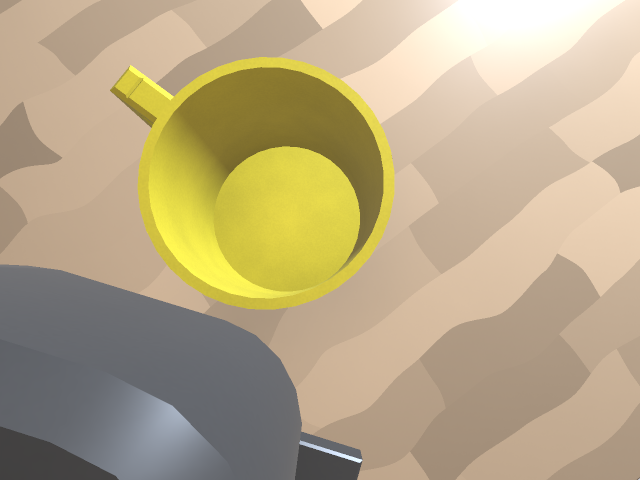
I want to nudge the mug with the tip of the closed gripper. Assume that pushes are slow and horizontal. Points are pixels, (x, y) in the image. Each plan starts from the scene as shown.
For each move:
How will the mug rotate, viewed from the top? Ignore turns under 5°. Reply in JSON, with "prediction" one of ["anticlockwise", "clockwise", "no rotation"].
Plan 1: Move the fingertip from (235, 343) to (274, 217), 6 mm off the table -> {"prediction": "no rotation"}
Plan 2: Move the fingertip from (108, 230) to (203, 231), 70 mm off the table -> {"prediction": "anticlockwise"}
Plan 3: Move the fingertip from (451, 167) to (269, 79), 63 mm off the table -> {"prediction": "anticlockwise"}
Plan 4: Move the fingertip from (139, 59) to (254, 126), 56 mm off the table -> {"prediction": "clockwise"}
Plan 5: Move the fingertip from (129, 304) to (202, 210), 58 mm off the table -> {"prediction": "clockwise"}
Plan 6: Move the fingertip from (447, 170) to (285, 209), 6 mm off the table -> {"prediction": "no rotation"}
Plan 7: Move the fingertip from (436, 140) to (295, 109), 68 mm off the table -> {"prediction": "anticlockwise"}
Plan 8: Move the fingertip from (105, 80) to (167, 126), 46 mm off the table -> {"prediction": "no rotation"}
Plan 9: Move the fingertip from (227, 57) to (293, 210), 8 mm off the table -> {"prediction": "clockwise"}
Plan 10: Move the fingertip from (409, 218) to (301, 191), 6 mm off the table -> {"prediction": "anticlockwise"}
